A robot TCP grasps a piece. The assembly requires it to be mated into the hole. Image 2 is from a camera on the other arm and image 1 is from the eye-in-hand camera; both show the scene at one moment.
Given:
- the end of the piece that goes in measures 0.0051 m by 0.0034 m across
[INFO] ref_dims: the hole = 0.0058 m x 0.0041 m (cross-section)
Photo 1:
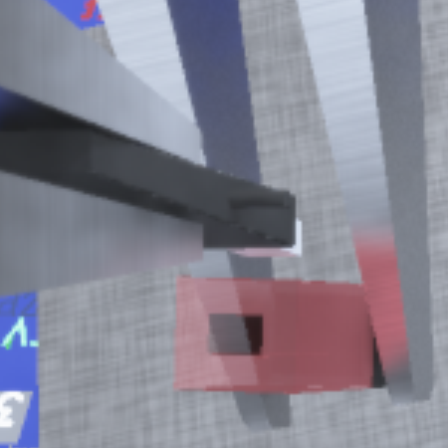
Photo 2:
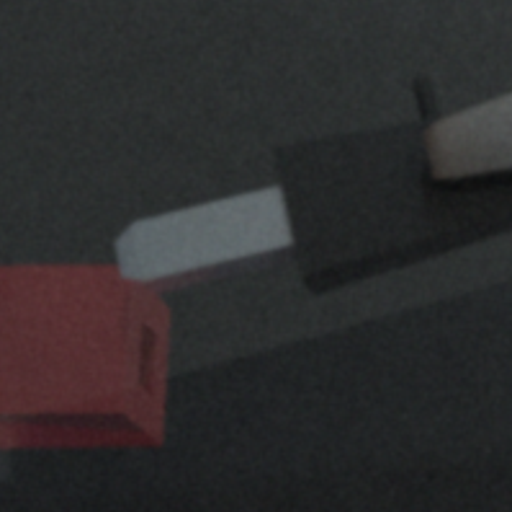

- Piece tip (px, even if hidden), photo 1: (281, 241)
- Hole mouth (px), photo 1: (235, 334)
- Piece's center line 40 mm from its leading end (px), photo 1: (96, 173)
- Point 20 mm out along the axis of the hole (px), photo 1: (99, 335)
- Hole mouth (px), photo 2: (147, 358)
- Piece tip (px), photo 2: (123, 264)
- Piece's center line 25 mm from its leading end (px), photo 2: (417, 190)
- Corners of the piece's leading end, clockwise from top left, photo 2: (114, 242), (124, 250), (131, 285), (121, 277)
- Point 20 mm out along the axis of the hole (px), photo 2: (374, 355)
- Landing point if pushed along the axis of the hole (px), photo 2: (116, 264)
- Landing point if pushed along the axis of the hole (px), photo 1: (284, 242)

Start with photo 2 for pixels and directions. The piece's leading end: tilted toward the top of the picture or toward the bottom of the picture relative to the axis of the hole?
Down

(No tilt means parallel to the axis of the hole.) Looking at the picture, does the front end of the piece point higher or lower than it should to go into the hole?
lower

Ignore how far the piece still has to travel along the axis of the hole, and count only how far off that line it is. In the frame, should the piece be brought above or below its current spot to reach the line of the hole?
Below

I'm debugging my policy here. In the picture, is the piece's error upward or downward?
Upward

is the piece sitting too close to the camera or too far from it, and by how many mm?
too close to the camera, 7 mm

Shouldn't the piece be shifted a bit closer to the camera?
No

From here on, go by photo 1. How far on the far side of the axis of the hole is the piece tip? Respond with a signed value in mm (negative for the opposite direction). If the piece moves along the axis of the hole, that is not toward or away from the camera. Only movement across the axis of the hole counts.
-5

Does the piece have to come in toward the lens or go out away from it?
out
